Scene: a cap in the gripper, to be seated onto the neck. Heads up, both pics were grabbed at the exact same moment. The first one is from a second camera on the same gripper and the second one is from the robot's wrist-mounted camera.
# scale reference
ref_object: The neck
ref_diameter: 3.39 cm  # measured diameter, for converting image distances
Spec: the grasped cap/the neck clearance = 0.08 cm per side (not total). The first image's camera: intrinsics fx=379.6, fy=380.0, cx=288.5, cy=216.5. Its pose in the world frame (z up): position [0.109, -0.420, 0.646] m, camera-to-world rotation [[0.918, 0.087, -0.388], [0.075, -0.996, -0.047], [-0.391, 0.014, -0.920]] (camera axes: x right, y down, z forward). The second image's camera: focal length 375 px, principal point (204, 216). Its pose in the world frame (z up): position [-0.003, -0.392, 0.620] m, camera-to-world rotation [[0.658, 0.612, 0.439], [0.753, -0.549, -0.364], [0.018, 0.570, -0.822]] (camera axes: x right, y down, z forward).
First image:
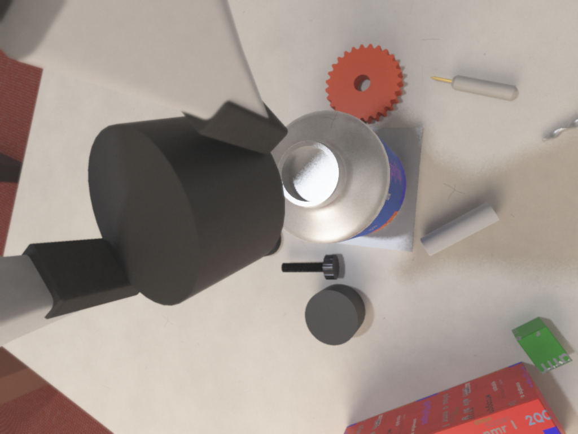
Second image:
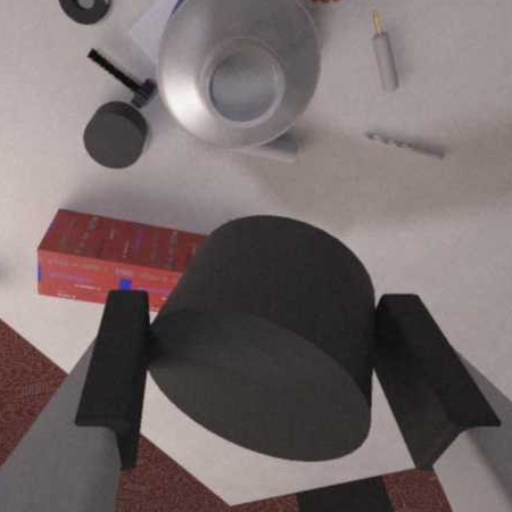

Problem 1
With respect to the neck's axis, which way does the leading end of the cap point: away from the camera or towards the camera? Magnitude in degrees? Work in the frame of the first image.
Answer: towards, 13 deg

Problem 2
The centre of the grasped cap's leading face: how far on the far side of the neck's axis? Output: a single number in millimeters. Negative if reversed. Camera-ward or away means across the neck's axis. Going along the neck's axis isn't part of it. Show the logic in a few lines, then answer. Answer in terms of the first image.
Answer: The first image: leading end at (226, 190), neck at (306, 173)
The second image: leading end at (278, 289), neck at (243, 88)
Let g be the gap along the axis, d the offset away from the first image's camera, and s the offset downward in the first image
s ≈ 10.7 mm
In the first image it looks 19.3 mm out along the axis: 0.36 g + 0.93 d - 0.07 s = 19.3
In the second image it looks 42.8 mm out along the axis: 0.3 g - 0.93 d + 0.2 s = 42.8
Solving: g = 92.0 mm, d = -14.0 mm
Final answer: -14.0

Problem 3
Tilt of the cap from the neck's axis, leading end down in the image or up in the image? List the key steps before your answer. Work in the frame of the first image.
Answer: Leading end at (226, 190)
20 mm back along its center line: (161, 212)
If it were straight, that would be at (175, 186)
The difference has a component of 29.5 px down in the image
At about 4.55 px/mm, that's 29.5 / 4.55 = 6.5 mm
Its tail end leans asin(6.5 / 20) = 19° that way, so its leading end points up in the image
Final answer: up

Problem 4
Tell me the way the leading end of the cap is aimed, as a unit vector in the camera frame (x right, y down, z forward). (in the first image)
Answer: [0.61, -0.29, 0.74]

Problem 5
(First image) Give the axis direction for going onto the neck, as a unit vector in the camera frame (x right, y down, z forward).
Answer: [0.39, -0.01, 0.92]

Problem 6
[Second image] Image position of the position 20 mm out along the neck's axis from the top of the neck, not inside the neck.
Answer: (249, 104)

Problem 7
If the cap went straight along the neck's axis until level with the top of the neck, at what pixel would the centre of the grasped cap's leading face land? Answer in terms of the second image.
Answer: (239, 130)

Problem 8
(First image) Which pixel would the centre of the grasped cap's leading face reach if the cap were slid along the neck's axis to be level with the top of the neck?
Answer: (329, 200)
